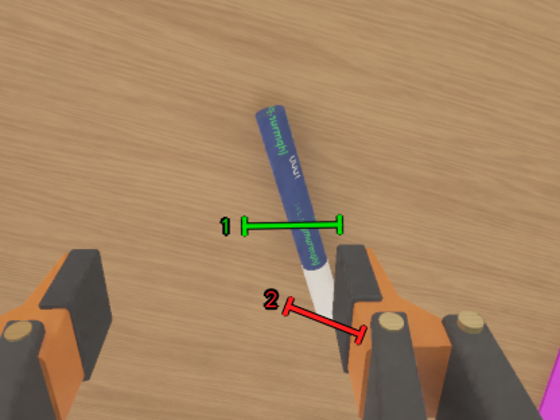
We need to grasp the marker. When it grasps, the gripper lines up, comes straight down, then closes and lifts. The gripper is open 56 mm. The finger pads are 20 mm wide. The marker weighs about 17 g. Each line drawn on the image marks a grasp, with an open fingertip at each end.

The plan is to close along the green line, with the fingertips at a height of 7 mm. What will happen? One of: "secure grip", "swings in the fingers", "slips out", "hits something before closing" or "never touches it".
secure grip
